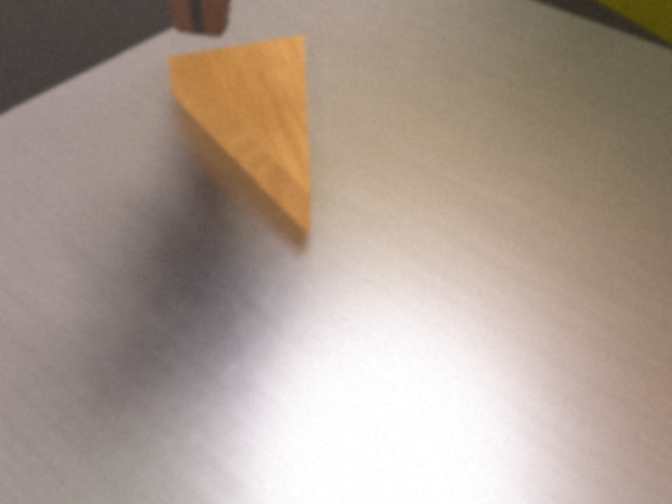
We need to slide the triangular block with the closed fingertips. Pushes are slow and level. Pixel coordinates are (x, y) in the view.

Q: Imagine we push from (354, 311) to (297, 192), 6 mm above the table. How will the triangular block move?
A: It slides along with almost no turn.

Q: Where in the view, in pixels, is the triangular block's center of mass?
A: (258, 107)

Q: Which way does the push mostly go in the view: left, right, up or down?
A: up
